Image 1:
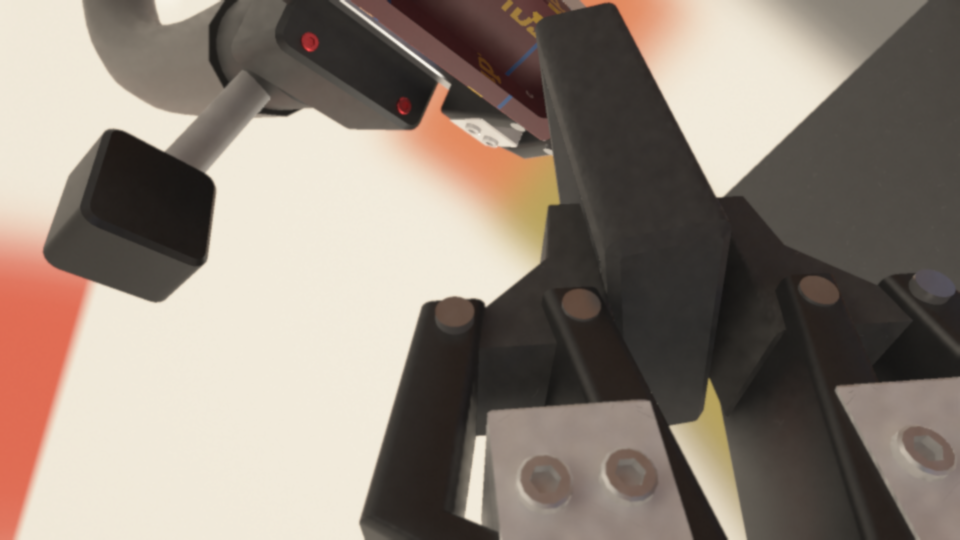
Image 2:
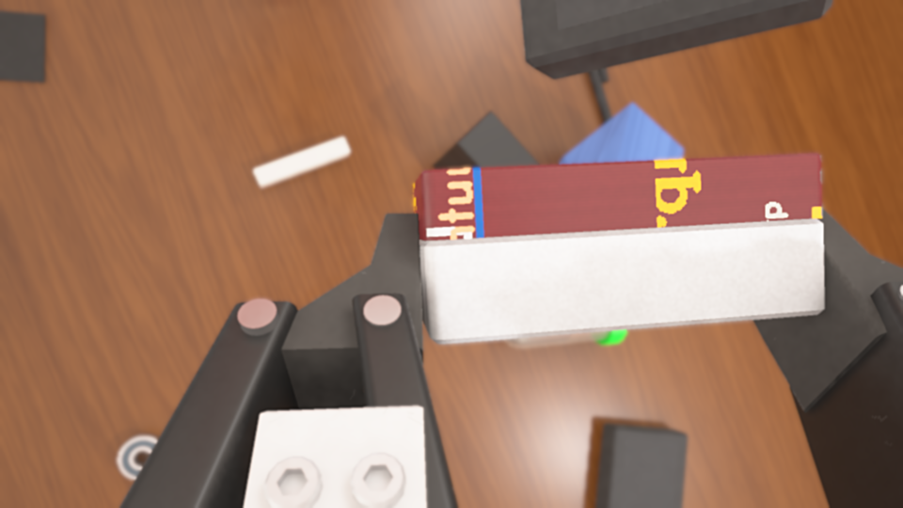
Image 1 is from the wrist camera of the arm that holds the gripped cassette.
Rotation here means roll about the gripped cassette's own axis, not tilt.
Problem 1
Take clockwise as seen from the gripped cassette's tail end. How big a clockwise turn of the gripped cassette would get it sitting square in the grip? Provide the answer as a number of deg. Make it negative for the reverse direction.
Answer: 13
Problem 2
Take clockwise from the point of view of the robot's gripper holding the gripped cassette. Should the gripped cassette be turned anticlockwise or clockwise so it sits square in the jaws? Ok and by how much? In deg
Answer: 13 degrees clockwise
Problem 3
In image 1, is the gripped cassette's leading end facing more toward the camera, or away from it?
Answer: Away
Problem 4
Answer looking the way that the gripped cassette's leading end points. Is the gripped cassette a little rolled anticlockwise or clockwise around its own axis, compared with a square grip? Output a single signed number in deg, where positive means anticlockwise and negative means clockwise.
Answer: 13
